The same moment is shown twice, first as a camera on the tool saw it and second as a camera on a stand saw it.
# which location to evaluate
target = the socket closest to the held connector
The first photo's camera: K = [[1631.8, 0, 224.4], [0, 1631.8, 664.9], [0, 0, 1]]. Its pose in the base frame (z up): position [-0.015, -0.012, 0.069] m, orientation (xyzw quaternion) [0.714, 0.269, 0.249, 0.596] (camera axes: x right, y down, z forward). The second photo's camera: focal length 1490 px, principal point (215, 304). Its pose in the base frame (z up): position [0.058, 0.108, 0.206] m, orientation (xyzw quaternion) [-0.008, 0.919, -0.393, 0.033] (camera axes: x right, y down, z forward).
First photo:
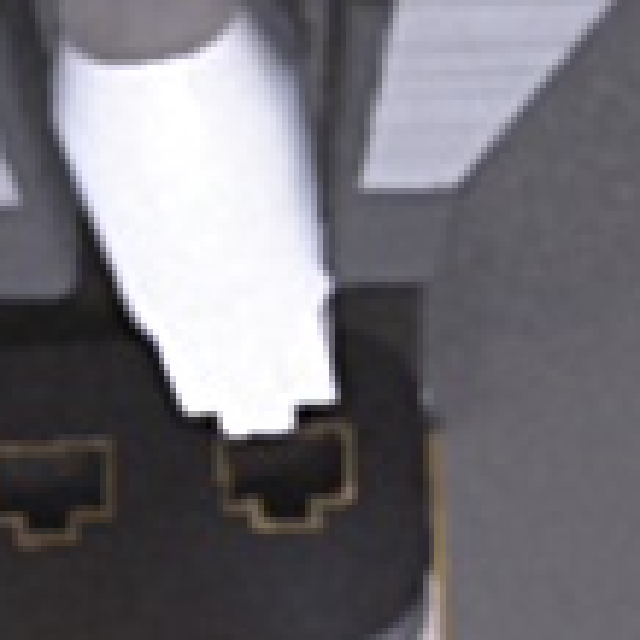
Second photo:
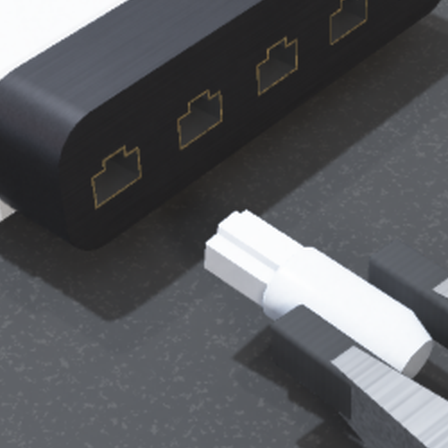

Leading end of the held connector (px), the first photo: (258, 368)
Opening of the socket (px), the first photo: (285, 466)
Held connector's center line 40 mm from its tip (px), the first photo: (163, 43)
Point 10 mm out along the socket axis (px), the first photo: (276, 436)
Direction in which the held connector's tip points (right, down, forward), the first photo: [0.16, 0.30, 0.94]
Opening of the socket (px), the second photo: (117, 177)
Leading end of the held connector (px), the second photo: (224, 238)
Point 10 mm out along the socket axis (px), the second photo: (153, 197)
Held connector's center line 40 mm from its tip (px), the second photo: (397, 352)
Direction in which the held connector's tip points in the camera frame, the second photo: [-0.76, -0.52, 0.39]
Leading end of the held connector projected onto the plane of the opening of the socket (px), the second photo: (116, 177)
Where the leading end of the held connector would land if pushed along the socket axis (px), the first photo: (286, 468)
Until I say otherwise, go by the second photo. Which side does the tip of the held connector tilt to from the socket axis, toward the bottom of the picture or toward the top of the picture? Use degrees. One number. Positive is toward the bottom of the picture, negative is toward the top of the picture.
-4
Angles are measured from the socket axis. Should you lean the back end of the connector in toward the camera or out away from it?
toward
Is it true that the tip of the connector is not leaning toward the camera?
No
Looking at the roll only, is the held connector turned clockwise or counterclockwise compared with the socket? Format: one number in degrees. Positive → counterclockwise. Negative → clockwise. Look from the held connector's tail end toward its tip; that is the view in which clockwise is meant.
0
